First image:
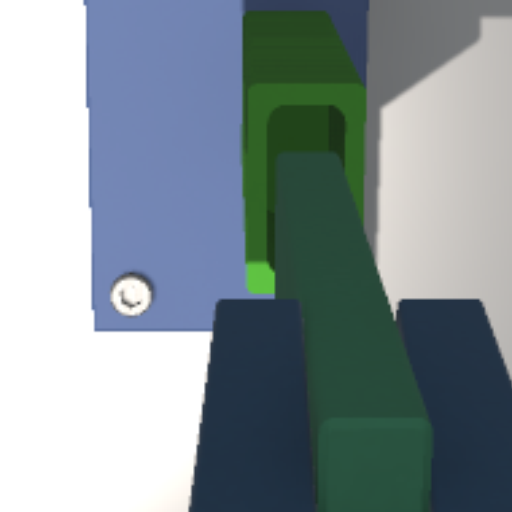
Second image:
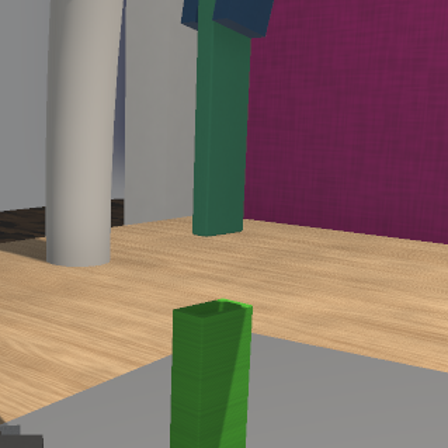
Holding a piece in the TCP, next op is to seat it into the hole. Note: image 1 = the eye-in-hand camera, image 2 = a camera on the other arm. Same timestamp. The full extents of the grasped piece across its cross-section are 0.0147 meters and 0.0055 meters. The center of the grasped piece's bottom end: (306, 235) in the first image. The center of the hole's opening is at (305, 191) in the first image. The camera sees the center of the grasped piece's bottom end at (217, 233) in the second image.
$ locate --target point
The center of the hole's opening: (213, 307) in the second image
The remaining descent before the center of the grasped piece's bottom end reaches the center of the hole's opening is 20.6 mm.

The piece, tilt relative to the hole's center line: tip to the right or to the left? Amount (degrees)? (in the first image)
0°
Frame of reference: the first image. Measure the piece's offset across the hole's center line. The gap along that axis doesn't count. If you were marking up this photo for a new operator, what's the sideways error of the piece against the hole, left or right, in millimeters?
Left, 1 mm
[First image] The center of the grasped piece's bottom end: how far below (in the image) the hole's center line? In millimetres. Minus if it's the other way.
0
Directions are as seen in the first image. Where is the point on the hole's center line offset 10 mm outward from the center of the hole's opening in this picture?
(309, 212)
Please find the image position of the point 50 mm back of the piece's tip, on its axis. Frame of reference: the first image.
(343, 416)
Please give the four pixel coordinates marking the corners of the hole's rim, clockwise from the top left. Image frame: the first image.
(267, 104), (346, 104), (342, 275), (266, 275)
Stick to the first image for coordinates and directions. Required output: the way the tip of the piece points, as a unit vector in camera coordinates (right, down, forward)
[0.00, -0.34, 0.94]
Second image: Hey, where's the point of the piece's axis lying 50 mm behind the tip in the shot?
(224, 33)
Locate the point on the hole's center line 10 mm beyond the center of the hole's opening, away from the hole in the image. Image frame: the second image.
(214, 271)
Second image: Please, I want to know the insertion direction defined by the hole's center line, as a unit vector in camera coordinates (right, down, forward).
[-0.01, 0.97, 0.26]
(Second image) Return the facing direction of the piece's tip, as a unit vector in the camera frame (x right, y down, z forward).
[0.00, 0.97, 0.26]
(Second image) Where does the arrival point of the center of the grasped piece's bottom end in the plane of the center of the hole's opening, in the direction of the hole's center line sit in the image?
(214, 308)
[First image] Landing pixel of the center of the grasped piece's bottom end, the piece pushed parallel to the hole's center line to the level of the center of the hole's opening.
(298, 188)
